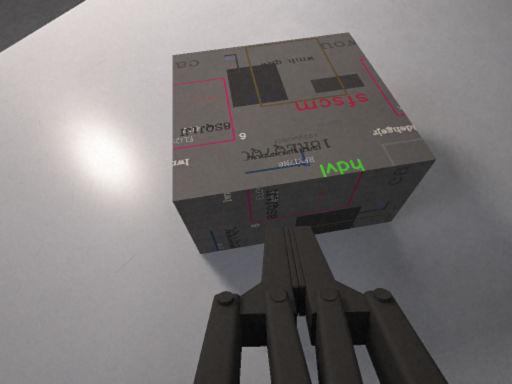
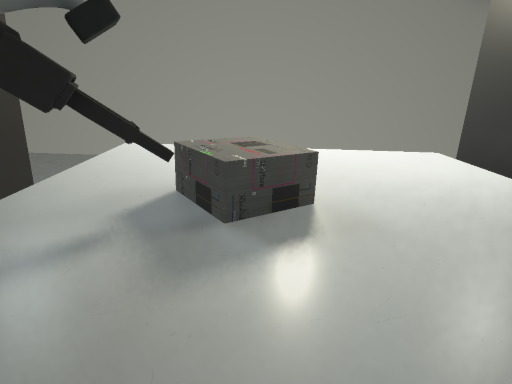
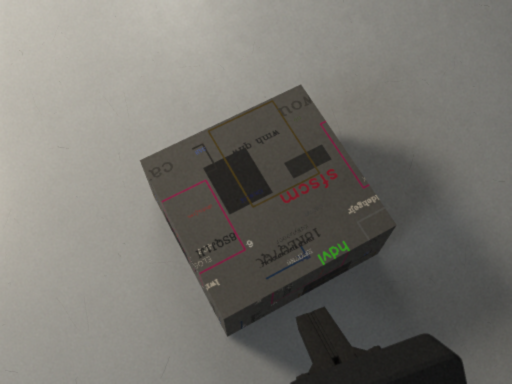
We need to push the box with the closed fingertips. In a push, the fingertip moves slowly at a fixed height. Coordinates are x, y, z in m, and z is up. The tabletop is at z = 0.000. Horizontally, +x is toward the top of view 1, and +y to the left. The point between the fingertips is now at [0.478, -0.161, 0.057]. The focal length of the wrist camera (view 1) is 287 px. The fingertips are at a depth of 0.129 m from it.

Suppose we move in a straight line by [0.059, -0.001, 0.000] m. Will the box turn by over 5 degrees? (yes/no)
no
